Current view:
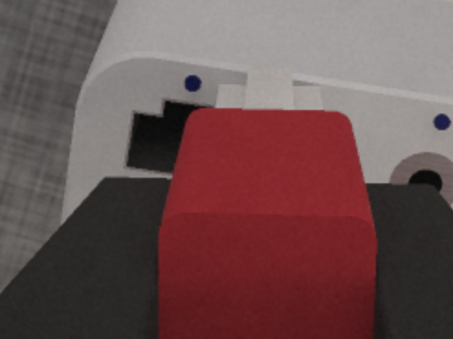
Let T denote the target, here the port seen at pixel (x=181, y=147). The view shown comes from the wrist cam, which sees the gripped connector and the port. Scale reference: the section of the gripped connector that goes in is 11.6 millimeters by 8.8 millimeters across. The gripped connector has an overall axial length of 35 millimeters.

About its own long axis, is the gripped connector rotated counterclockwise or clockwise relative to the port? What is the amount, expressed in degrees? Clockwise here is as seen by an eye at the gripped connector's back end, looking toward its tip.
Counterclockwise, 9.2°
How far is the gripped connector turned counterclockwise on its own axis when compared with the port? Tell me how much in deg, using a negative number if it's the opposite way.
9.2
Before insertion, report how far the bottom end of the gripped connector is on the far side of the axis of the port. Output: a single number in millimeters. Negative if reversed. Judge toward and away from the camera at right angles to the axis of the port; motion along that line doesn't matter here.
-5.8
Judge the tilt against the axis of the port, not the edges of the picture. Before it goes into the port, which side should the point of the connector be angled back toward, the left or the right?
It should be angled back toward the left.
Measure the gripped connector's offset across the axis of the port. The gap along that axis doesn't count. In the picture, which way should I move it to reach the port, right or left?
left
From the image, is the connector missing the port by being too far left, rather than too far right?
No
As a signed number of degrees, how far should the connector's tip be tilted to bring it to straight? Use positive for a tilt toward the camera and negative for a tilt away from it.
+6.4°
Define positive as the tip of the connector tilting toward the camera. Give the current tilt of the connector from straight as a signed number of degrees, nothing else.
-6.4
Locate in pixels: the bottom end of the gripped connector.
(269,111)
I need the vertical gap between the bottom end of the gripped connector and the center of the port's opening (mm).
0.8 mm
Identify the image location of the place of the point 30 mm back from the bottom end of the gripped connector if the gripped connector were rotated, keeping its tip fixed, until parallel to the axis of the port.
(276,300)
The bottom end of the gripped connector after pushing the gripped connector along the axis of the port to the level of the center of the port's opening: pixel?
(268,108)
